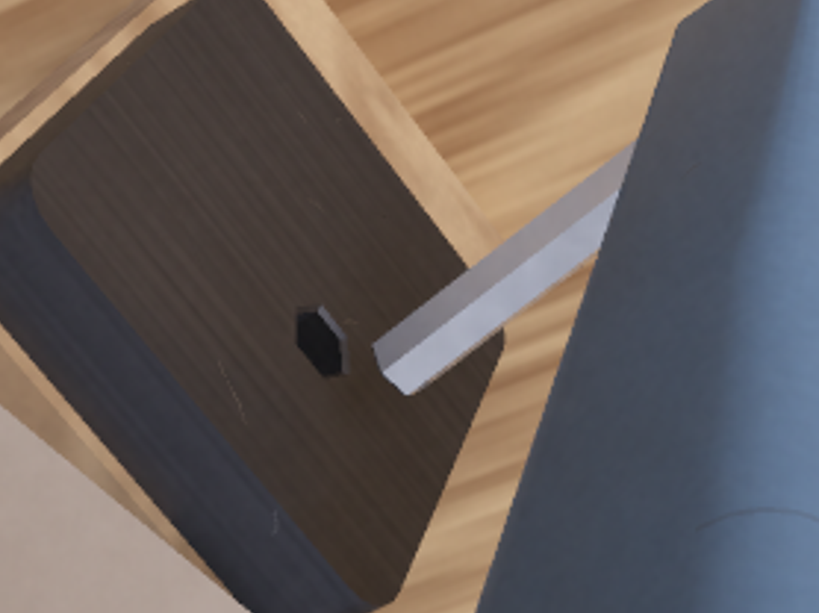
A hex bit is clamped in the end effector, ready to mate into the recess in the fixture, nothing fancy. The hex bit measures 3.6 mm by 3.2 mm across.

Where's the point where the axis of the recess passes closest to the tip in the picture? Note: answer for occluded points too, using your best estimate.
(392, 302)
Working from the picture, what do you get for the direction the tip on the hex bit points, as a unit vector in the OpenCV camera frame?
[-0.78, 0.61, 0.16]
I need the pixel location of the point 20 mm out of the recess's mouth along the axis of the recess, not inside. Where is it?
(629, 170)
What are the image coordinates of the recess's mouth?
(322, 341)
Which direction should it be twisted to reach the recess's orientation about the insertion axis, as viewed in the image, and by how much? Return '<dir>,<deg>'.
clockwise,6.7
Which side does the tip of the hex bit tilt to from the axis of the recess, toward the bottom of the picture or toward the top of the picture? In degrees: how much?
8.5 deg down
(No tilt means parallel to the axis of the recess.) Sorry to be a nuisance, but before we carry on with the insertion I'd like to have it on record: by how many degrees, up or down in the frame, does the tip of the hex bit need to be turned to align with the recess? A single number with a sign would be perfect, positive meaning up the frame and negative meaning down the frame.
+8.5°
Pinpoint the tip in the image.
(394, 369)
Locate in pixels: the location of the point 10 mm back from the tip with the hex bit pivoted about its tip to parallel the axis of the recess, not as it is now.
(552, 283)
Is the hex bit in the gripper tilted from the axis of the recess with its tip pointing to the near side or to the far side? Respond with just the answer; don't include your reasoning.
Near side
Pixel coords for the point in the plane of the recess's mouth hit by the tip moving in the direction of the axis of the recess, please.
(322, 408)
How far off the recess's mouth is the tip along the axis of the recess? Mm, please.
4.7 mm
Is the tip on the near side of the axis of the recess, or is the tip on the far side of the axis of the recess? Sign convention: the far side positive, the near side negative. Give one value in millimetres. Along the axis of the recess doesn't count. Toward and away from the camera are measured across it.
-3.0
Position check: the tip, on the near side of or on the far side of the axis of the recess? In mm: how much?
3.0 mm to the near side
